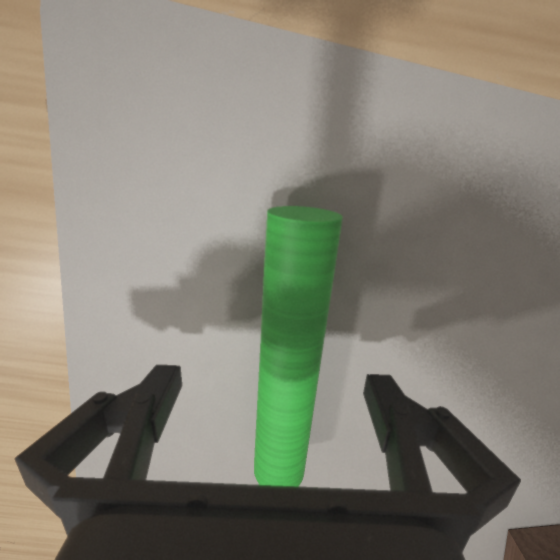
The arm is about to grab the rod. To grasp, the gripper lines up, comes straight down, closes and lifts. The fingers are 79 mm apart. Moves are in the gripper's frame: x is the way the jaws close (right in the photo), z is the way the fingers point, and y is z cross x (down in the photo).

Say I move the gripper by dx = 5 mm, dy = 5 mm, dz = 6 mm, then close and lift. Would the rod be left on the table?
Yes.
